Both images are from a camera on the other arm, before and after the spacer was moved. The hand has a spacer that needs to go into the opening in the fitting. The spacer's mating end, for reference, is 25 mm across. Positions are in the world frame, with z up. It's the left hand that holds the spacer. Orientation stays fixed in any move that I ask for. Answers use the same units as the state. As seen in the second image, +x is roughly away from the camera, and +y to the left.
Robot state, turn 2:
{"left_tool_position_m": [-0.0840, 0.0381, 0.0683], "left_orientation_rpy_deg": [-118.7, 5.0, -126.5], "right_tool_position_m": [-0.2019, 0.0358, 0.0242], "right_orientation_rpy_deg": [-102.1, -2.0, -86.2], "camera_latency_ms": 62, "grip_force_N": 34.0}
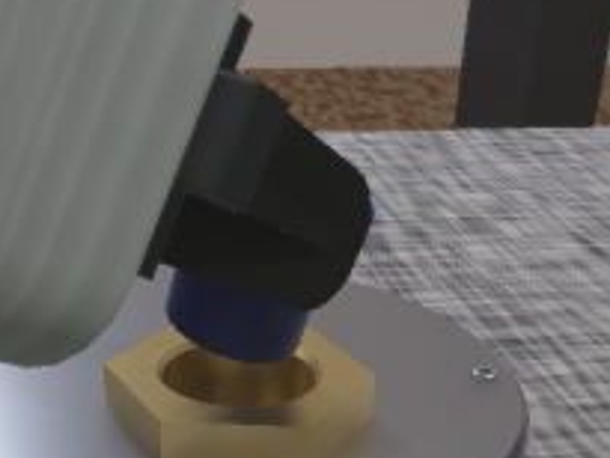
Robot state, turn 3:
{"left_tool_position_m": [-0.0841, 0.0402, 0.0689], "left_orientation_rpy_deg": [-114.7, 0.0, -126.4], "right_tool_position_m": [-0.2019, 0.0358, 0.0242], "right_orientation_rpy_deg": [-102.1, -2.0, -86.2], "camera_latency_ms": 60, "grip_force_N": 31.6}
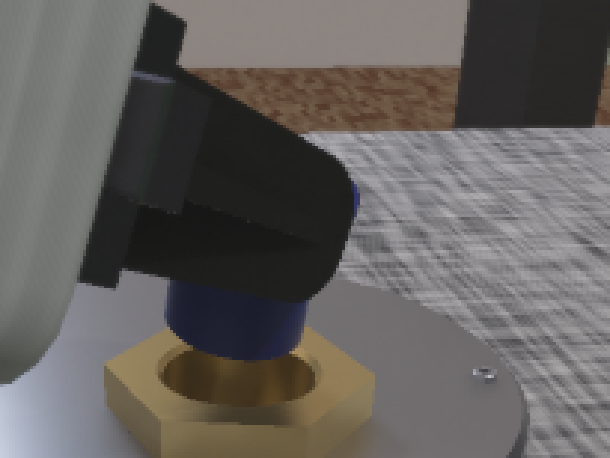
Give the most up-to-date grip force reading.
31.6 N
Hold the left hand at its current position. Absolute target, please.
[-0.0841, 0.0402, 0.0689]
